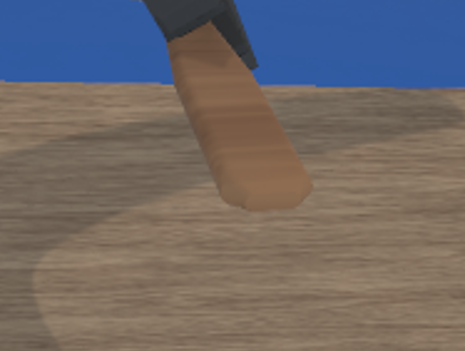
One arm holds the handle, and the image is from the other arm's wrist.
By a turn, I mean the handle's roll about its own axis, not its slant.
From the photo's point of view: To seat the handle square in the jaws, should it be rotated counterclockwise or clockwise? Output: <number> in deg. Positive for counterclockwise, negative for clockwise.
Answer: 29
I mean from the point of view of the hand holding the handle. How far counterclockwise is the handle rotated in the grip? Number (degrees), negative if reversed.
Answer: 29
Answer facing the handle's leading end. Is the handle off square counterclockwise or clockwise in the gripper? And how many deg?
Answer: clockwise, 29 degrees
